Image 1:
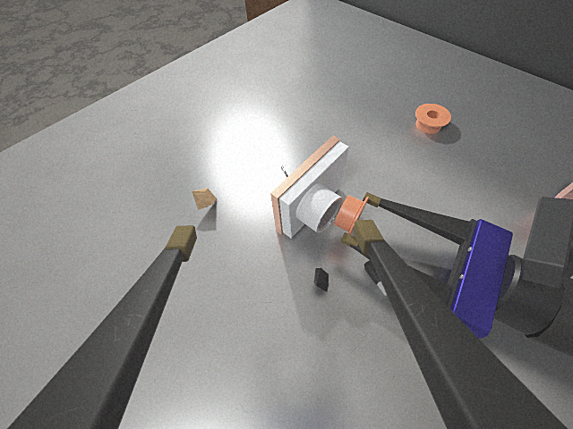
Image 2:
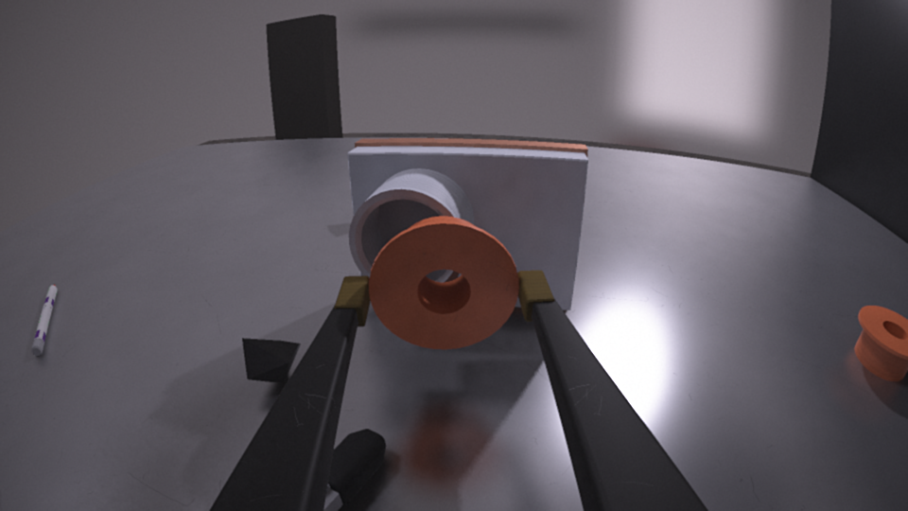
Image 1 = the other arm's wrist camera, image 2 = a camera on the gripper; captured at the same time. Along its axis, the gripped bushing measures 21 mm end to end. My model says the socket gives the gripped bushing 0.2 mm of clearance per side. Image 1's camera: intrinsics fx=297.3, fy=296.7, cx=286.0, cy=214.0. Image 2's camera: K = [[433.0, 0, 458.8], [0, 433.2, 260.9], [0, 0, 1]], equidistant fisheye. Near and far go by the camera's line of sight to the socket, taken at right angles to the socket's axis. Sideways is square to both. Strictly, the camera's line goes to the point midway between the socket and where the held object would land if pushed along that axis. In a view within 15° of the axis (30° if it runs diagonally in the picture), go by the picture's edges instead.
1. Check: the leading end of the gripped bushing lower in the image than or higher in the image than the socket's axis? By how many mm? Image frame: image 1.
Higher, 12.6 mm

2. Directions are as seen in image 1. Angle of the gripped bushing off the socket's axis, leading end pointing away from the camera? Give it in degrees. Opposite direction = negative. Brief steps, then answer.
If it were straight, the gripped bushing would be seen about 76° from end-on
It's seen about 84° from end-on
Its rear end leans 84 - 76 = 8° away from the camera, so its leading end points toward the camera
Final answer: -8

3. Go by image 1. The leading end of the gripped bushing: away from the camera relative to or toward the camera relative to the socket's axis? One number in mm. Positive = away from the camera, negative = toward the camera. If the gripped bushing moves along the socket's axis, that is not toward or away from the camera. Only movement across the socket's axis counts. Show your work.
Image 1: leading end at [341, 210], socket at [329, 215]
Image 2: leading end at [443, 262], socket at [405, 247]
Let g be the gap along the axis, d the offset away from image 1's camera, and s the offset downward in image 1
s ≈ -12.6 mm
In image 1 it looks 7.6 mm out along the axis: 0.97 g + 0.26 d = 7.6
In image 2 it looks 15.5 mm across the axis (right is positive): 0.87 d - 0.49 s = 15.5
Solving: g = 5.0 mm, d = 10.7 mm
Final answer: 10.7

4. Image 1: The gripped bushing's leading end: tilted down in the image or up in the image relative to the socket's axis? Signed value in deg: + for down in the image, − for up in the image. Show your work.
Leading end at [341, 210]
20 mm back along its center line: [357, 217]
If it were straight, that would be at [356, 219]
The difference has a component of 2.5 px up in the image
At about 0.88 px/mm, that's 2.5 / 0.88 = 2.8 mm
Its rear end leans asin(2.8 / 20) = 8° that way, so its leading end points down in the image
Final answer: 8
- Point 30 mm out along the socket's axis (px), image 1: [351, 230]
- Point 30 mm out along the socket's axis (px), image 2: [383, 284]
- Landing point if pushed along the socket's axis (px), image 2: [445, 256]
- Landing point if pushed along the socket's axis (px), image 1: [338, 207]

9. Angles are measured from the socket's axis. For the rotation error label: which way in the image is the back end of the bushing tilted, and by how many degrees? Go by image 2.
Right, 11°

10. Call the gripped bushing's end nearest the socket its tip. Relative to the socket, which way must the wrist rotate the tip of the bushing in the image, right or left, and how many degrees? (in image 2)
Right, 11 degrees
